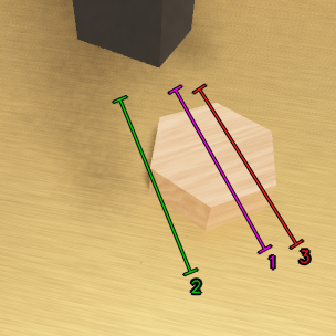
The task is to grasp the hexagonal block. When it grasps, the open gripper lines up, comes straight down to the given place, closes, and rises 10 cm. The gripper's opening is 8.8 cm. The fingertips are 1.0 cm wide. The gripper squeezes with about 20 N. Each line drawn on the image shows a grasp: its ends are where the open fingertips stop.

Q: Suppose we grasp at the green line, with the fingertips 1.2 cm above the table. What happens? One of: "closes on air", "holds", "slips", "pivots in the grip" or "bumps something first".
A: slips
